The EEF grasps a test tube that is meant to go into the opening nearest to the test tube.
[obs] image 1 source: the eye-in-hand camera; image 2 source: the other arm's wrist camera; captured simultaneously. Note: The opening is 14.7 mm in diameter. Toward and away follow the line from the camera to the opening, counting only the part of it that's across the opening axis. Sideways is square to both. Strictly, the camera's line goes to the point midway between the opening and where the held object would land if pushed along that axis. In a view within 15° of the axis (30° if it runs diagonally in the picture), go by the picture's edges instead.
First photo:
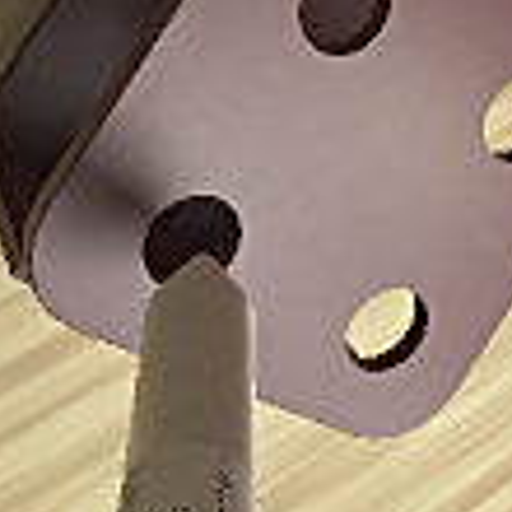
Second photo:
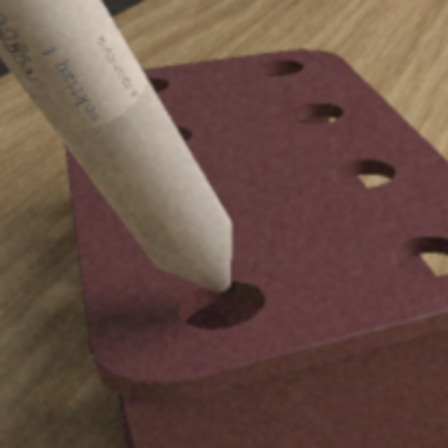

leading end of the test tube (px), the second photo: (220, 284)
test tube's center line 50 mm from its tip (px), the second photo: (64, 48)
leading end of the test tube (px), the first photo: (202, 264)
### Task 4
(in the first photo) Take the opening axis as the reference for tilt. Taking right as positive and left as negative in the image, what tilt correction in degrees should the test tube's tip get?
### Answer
-19°
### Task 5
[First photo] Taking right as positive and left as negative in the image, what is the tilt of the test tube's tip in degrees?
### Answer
19°
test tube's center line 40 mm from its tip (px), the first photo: (189, 483)
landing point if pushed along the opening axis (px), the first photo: (191, 247)
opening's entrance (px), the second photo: (222, 304)
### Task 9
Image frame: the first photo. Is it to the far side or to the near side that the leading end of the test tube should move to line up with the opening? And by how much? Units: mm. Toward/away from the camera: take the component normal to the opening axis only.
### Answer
near side, 1 mm
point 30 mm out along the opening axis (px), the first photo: (276, 370)
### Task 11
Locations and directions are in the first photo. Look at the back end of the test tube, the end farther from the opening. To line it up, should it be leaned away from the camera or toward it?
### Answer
Away
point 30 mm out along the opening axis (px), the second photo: (194, 147)
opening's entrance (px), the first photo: (192, 243)
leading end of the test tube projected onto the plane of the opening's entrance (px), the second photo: (224, 306)
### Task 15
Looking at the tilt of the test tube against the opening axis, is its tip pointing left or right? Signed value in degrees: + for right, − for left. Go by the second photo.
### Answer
16
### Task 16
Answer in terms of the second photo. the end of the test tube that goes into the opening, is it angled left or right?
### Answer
right
